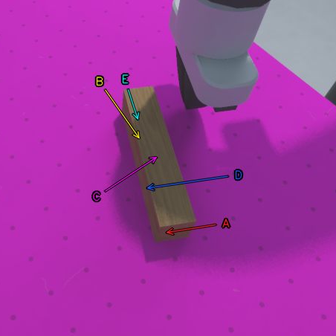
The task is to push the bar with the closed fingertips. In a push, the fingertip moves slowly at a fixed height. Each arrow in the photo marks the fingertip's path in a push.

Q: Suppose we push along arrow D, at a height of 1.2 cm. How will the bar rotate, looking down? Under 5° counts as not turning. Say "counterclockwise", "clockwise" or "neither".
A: clockwise
